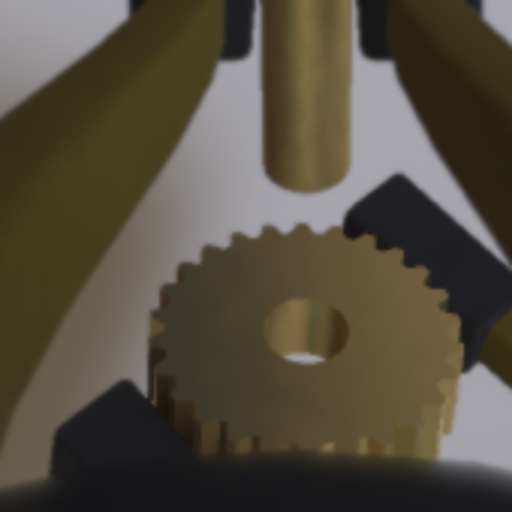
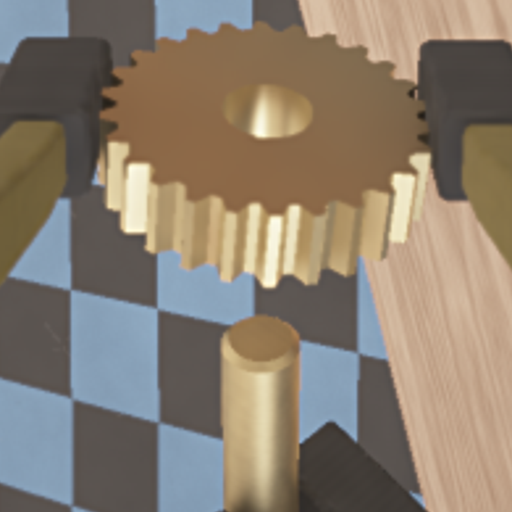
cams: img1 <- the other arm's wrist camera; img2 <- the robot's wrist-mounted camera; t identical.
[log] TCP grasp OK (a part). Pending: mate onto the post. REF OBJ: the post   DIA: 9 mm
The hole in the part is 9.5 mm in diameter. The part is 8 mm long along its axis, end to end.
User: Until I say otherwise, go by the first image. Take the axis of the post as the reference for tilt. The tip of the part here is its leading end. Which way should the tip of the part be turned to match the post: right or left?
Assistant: Left
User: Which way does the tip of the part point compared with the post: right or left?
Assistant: Right
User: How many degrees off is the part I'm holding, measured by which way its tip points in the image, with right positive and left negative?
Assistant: 3.2°
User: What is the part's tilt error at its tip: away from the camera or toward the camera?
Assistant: The tip is off by 2.7° away from the camera.
